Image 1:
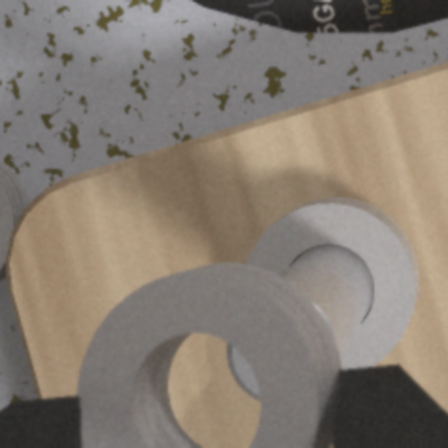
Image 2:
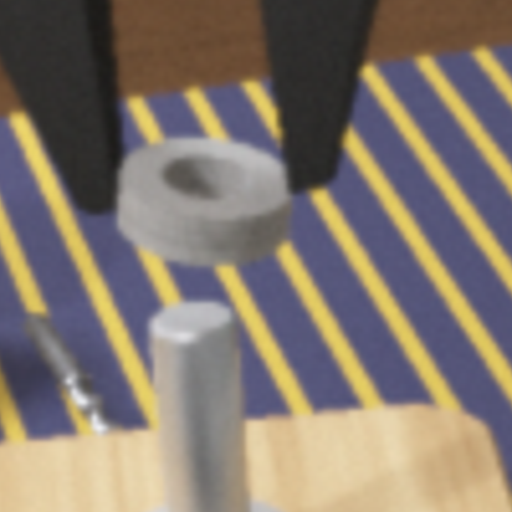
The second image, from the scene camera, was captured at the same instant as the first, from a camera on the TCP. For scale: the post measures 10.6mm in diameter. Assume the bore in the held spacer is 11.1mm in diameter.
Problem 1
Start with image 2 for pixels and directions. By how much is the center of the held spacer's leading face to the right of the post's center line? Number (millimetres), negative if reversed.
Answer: 2.0
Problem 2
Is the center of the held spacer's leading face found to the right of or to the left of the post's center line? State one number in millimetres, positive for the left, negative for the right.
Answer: -2.0
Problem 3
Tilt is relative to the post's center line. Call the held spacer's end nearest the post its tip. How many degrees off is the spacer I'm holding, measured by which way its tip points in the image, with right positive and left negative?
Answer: -9°
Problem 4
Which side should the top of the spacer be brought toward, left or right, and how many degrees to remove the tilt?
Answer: Left, 9°
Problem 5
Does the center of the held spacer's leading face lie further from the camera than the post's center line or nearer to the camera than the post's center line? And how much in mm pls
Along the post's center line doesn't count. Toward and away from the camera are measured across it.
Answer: 0.4 mm nearer
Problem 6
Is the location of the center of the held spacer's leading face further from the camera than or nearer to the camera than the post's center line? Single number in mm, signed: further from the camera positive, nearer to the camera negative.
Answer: -0.4
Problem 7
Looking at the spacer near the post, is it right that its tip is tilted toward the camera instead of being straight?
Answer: No
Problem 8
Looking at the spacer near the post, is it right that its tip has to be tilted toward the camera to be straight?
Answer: Yes
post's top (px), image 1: [280, 351]
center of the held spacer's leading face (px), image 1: [229, 386]
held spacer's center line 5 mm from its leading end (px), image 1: [203, 399]
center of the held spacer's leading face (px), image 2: [202, 226]
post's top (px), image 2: [192, 316]
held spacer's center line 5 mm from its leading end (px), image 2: [206, 189]
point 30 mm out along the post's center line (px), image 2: [174, 87]
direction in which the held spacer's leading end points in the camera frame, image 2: [-0.10, 0.88, 0.47]
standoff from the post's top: 12.0 mm
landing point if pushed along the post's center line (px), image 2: [209, 316]
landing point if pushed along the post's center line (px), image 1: [258, 352]
